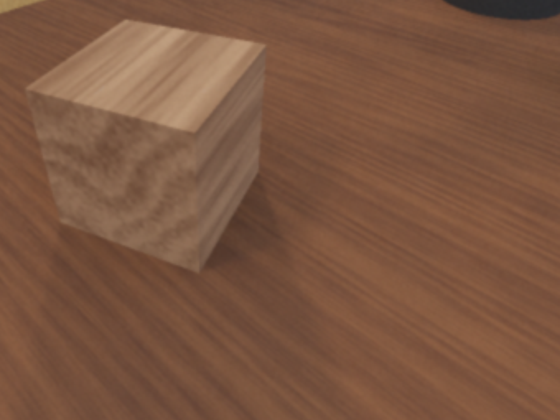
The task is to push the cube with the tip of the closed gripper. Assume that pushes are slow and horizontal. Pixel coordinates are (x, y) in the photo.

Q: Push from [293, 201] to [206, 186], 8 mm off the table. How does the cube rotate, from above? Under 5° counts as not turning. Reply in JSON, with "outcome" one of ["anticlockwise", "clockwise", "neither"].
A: {"outcome": "neither"}
